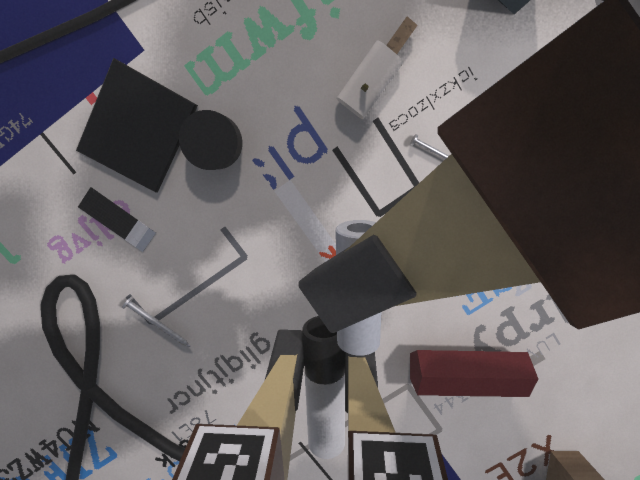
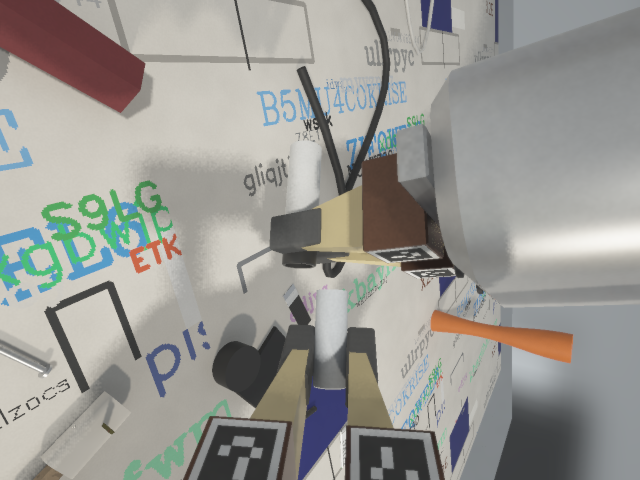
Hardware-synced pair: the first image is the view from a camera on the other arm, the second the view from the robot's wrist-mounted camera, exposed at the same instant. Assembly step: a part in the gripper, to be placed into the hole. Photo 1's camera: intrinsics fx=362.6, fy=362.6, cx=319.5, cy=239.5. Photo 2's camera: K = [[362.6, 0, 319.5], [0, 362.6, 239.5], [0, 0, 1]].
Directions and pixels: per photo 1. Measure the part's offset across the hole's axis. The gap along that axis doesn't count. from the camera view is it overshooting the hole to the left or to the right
to the right
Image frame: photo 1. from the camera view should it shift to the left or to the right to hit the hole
to the left
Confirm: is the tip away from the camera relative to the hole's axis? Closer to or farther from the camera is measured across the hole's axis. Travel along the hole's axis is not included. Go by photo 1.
No
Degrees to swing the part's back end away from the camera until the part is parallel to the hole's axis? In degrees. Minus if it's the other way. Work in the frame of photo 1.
0
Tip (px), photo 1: [358, 341]
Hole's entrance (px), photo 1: [323, 327]
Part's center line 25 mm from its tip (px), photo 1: [359, 240]
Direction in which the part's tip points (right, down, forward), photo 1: [0.03, 0.92, 0.39]
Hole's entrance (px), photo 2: [298, 265]
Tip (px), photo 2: [332, 291]
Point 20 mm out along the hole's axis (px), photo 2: [295, 322]
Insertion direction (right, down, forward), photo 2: [0.04, -0.97, 0.24]
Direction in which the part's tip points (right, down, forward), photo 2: [0.04, -0.97, 0.24]
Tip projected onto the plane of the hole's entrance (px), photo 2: [333, 257]
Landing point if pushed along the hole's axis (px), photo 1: [357, 376]
